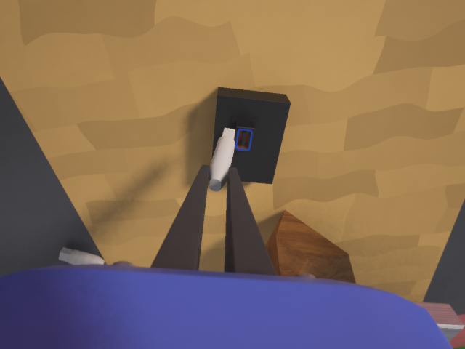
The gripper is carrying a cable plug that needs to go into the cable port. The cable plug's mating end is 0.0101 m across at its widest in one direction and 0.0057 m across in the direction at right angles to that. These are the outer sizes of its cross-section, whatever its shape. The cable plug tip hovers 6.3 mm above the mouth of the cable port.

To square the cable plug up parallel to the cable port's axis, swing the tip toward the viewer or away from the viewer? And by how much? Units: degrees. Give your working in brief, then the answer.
Tip at (229, 136)
30 mm back along its center line: (217, 177)
If it were straight, that would be at (228, 166)
The difference has a component of 12.7 px away from the viewer
At about 1.97 px/mm, that's 12.7 / 1.97 = 6.4 mm
Its tail end leans asin(6.4 / 30) = 12° that way, so its tip points toward the viewer
Final answer: 12° away

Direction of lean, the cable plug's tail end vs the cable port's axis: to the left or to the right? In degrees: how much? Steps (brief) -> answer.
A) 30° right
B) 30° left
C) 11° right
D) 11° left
Tip at (229, 136)
30 mm back along its center line: (217, 177)
If it were straight, that would be at (228, 166)
The difference has a component of 12.9 px to the left
At about 2.32 px/mm, that's 12.9 / 2.32 = 5.6 mm
Its tail end leans asin(5.6 / 30) = 11° that way, so its tip points to the right
Final answer: D

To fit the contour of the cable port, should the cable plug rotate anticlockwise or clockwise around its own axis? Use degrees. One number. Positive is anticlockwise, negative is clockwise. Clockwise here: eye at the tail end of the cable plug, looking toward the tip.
0

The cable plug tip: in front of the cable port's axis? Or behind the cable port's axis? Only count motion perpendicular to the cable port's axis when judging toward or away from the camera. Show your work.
Tip at (229, 136), cable port at (243, 140)
Gap along the axis ≈ 6.3 mm
Pushed straight in, it lands at (229, 131)
Its miss has a component of 9.7 px toward the viewer
Scale that way ≈ 1.7 px/mm
Offset = 9.7 / 1.7 = 5.7 mm
Final answer: In front

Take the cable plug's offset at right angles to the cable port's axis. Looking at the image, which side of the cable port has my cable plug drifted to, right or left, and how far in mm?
Left, 7.8 mm
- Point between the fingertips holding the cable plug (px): (218, 173)
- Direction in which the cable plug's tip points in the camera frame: [0.16, -0.71, 0.69]
